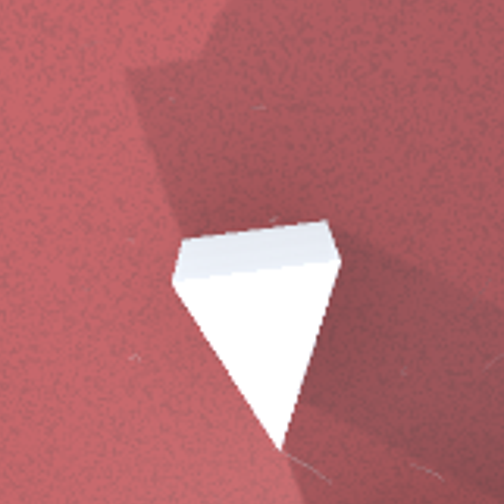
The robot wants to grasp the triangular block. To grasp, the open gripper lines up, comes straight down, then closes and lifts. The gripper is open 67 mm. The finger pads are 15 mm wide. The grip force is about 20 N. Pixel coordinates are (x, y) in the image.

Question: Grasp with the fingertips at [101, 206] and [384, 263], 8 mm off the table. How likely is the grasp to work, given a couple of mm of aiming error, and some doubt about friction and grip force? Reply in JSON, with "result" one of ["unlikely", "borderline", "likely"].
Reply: {"result": "borderline"}
